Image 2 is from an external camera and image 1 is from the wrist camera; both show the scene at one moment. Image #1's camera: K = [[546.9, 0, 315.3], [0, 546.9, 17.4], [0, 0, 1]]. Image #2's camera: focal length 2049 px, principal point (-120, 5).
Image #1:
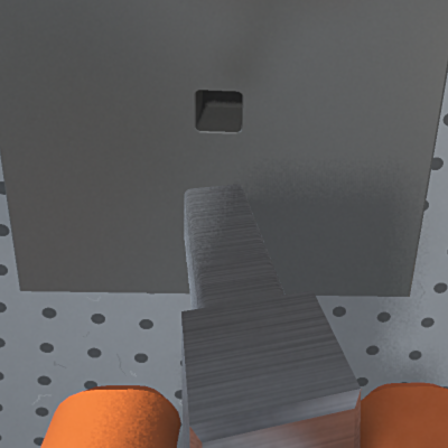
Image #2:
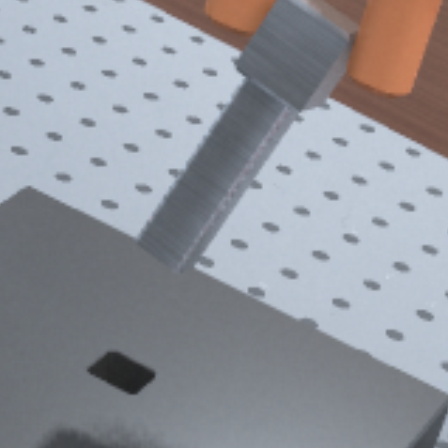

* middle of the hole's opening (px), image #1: (218, 112)
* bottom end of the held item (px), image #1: (214, 214)
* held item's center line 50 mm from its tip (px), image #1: (259, 405)
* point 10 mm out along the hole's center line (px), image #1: (213, 133)
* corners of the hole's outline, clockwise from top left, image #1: (194, 90), (242, 92), (241, 133), (195, 131)
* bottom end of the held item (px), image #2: (164, 253)
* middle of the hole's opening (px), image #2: (122, 371)
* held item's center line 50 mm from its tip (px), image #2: (297, 57)
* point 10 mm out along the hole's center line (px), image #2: (132, 333)
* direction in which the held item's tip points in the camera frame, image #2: [-0.49, 0.82, 0.28]
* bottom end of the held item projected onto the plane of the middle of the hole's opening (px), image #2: (126, 385)
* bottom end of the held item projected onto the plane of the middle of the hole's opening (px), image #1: (230, 125)
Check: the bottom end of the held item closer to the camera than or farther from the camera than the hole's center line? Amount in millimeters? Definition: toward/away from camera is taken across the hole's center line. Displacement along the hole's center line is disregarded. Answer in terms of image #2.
closer, 5 mm
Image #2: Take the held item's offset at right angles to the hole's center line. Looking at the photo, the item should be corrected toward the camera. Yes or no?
No
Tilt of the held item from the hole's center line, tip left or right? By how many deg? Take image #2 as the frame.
left, 17 degrees
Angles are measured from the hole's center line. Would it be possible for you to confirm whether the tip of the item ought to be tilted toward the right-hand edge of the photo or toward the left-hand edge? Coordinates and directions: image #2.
It ought to be tilted toward the right-hand edge.
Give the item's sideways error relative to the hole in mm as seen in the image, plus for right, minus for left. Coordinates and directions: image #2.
+2 mm
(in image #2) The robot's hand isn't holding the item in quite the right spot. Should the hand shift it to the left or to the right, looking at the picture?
It should shift it to the left.
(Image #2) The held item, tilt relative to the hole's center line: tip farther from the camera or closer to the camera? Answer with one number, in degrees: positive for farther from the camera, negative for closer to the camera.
-11
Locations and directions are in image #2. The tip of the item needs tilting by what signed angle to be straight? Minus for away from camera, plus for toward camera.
-11°
